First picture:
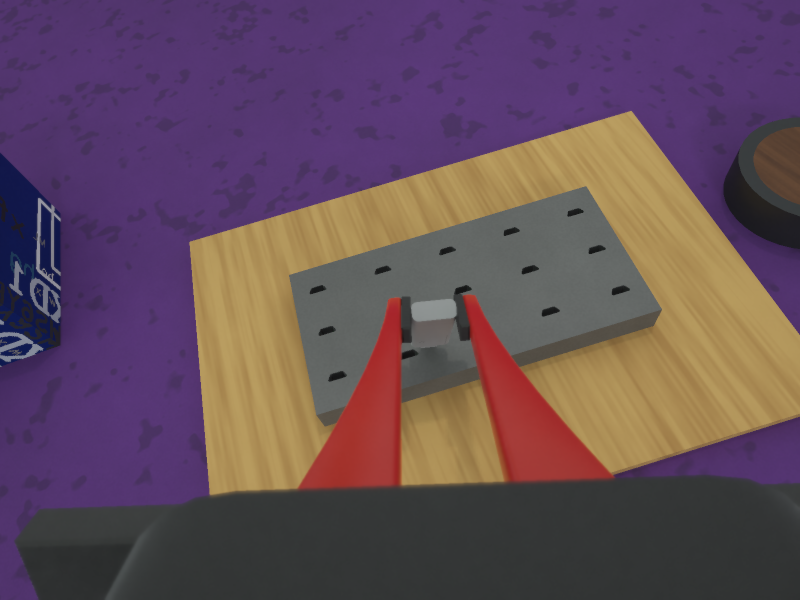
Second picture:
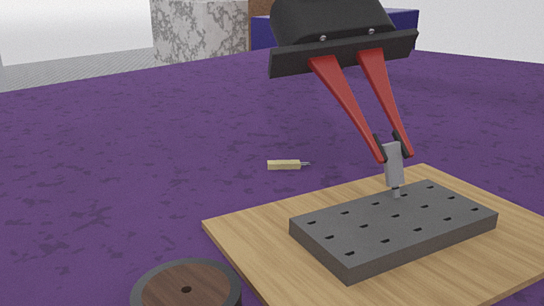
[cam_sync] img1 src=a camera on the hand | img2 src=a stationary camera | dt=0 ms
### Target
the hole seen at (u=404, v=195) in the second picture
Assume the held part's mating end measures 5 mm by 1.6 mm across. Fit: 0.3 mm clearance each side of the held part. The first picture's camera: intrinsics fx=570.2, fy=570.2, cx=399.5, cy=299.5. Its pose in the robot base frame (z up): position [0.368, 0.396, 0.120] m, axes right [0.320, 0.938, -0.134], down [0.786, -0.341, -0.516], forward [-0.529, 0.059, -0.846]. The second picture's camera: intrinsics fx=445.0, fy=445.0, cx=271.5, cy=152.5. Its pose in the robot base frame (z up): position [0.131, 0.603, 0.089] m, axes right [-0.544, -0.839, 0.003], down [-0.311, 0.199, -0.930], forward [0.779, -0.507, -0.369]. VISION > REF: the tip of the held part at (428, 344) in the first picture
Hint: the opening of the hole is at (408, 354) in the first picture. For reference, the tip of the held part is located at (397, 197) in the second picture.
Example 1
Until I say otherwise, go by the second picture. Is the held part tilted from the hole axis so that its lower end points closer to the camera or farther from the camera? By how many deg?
6 degrees closer
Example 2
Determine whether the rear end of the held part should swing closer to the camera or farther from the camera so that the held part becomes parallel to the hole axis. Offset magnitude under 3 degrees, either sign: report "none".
Closer
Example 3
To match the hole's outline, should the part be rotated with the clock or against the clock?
against
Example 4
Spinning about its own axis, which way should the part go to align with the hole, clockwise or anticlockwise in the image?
It should go anticlockwise.
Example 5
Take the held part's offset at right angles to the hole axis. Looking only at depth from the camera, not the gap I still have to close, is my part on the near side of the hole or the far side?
It's on the near side.
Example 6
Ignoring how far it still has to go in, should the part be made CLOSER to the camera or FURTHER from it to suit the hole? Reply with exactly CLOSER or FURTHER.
FURTHER
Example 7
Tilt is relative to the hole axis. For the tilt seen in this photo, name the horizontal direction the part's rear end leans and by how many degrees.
Left, 13°
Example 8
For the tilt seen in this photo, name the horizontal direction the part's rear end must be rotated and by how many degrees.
Right, 13°
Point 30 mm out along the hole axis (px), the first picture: (394, 303)
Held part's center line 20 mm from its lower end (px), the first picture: (431, 325)
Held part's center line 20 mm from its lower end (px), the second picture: (393, 165)
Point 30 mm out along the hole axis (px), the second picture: (409, 149)
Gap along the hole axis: 0.6 mm
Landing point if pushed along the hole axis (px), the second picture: (397, 198)
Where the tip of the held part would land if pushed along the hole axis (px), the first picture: (428, 345)
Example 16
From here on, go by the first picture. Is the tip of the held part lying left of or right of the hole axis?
Right
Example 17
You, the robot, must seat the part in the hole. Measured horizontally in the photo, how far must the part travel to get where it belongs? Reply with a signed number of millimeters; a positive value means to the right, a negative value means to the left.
-6.5 mm
